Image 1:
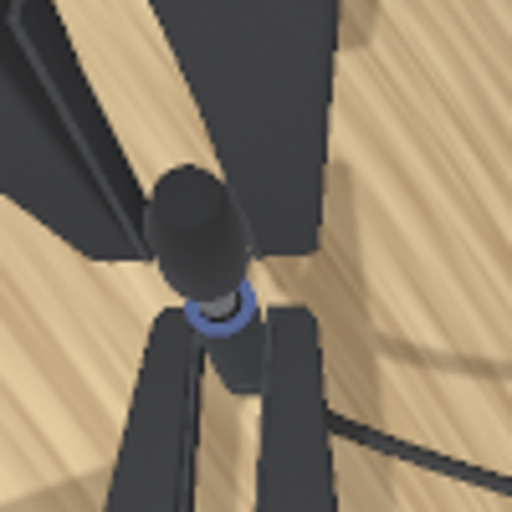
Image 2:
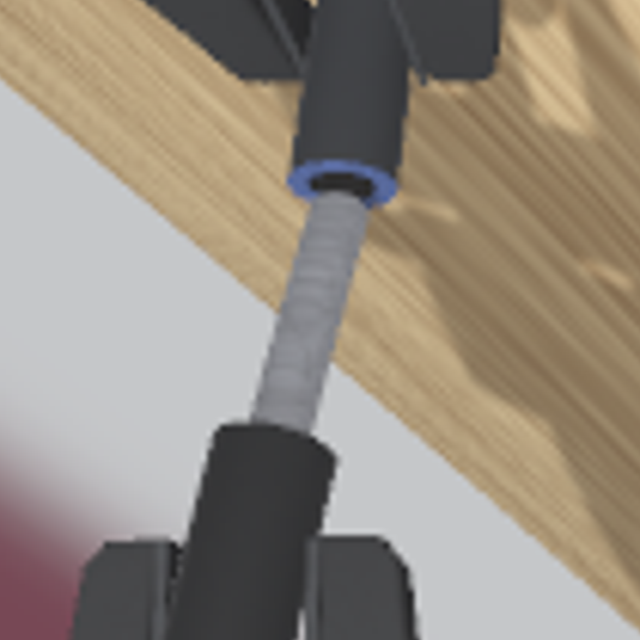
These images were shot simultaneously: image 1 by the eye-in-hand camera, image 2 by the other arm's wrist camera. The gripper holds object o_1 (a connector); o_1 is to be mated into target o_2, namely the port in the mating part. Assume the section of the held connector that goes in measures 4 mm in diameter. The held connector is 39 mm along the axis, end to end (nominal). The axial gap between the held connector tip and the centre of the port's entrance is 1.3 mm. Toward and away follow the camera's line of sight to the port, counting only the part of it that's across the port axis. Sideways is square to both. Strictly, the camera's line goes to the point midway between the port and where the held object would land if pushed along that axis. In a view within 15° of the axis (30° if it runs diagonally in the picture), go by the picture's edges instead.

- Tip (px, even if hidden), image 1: [217, 298]
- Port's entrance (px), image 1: [220, 303]
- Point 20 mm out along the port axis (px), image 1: [187, 227]
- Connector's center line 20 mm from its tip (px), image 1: [203, 254]
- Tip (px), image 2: [342, 203]
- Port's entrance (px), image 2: [342, 185]
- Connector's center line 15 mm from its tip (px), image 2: [286, 405]
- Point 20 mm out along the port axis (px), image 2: [308, 477]
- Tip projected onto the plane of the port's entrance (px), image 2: [344, 185]
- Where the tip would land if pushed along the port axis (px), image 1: [219, 303]

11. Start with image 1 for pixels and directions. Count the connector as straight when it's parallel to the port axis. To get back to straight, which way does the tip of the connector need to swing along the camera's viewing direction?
Toward the camera

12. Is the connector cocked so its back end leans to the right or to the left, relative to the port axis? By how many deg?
1° right
